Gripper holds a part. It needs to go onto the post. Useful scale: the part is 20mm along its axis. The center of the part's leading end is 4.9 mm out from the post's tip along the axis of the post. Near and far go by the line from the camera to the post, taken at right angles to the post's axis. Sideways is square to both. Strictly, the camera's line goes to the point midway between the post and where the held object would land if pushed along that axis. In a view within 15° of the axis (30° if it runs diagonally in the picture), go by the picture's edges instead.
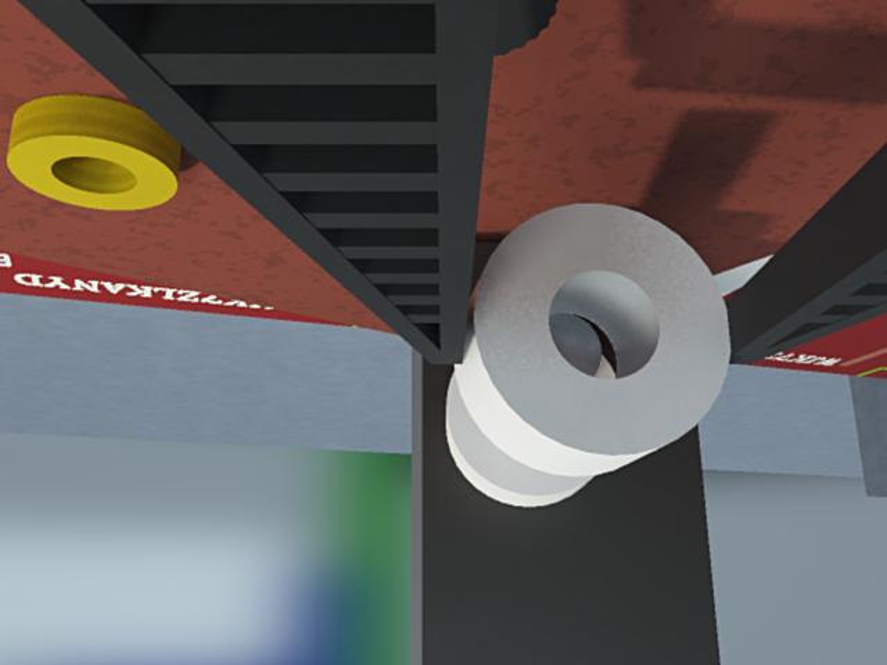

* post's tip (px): (559, 351)
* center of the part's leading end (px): (568, 360)
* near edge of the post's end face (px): (541, 388)
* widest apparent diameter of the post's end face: 85 px
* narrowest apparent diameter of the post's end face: 80 px
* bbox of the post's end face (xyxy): [517, 312, 601, 392]
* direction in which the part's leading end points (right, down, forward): [-0.14, 0.30, 0.94]
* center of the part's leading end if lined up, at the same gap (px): (562, 343)
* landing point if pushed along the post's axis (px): (564, 368)
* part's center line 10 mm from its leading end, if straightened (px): (576, 343)
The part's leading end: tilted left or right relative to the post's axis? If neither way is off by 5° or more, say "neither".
left
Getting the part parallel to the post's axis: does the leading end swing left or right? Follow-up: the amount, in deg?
7.0° right
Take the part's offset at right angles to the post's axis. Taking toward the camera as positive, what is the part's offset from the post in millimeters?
2.3 mm
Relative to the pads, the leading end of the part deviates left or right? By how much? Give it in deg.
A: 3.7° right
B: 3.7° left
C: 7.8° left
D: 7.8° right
C
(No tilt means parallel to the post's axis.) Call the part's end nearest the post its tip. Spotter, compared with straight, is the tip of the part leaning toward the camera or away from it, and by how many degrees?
Toward the camera, 3.6°
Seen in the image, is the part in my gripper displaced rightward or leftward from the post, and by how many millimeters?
Rightward, 2.0 mm
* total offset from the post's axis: 3.1 mm
